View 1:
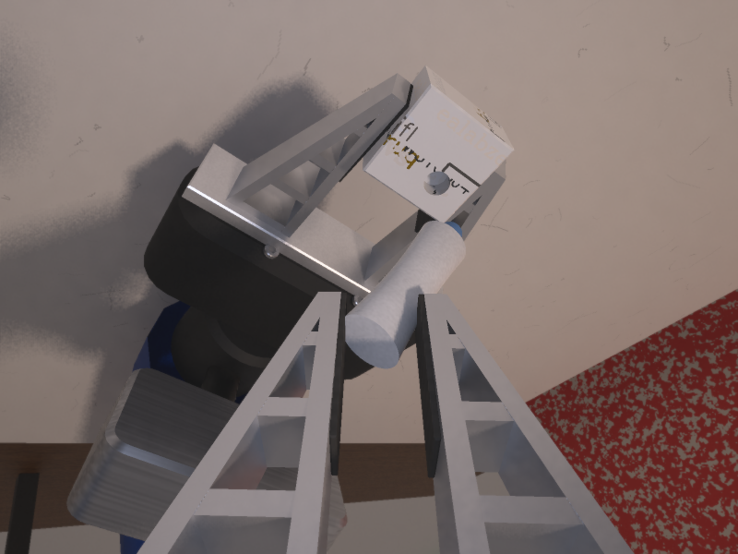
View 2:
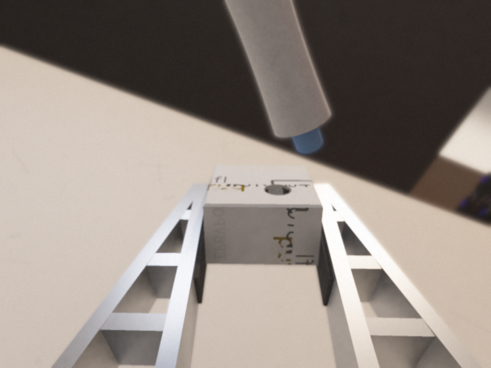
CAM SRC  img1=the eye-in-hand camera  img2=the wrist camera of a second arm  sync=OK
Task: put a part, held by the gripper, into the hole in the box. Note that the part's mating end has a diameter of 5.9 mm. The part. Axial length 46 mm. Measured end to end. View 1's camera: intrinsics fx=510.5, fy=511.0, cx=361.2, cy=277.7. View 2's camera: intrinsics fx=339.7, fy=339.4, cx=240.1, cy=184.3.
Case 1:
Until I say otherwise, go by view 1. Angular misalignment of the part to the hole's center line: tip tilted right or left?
Right
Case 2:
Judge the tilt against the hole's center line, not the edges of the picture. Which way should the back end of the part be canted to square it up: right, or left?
It should be canted right.
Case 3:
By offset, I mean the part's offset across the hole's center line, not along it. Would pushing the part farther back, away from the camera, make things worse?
Yes
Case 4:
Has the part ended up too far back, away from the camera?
Yes
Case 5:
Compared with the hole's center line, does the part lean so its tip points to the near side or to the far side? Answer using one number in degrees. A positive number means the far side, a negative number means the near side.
11.7
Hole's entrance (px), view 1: [436, 183]
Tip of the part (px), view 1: [450, 232]
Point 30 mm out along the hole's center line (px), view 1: [450, 249]
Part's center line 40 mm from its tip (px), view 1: [384, 321]
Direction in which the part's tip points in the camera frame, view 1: [0.44, -0.48, 0.76]
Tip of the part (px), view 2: [310, 146]
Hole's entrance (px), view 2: [277, 189]
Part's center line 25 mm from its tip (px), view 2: [270, 33]
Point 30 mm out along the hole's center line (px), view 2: [283, 59]
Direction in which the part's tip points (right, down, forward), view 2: [0.39, 0.76, 0.51]
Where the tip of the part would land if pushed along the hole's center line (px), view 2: [306, 196]
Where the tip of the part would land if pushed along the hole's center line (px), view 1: [445, 207]
